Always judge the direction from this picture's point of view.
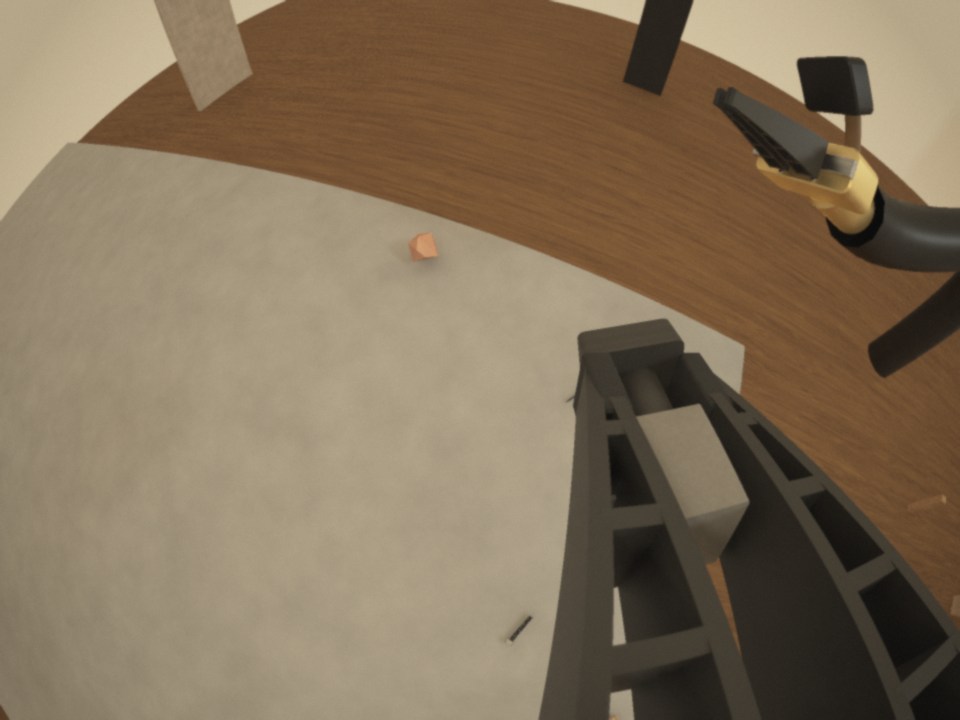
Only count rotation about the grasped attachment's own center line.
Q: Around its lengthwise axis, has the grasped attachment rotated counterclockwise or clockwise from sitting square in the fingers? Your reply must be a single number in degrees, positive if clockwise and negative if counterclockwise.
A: -12.3
